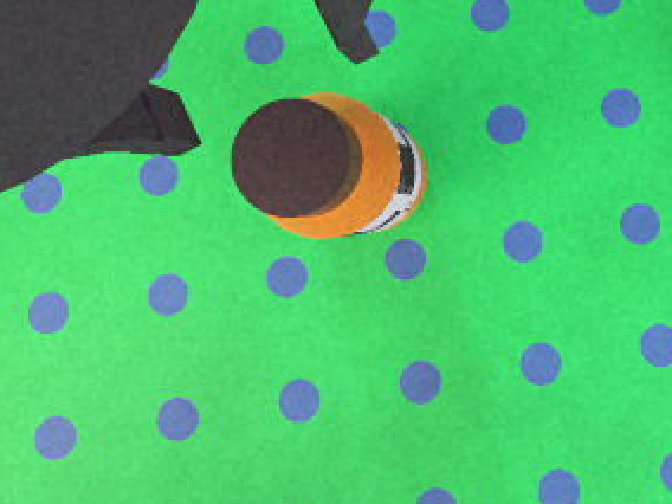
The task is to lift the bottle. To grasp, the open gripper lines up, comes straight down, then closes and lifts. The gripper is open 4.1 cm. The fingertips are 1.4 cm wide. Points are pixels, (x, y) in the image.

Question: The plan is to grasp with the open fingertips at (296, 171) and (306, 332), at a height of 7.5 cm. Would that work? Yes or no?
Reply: No
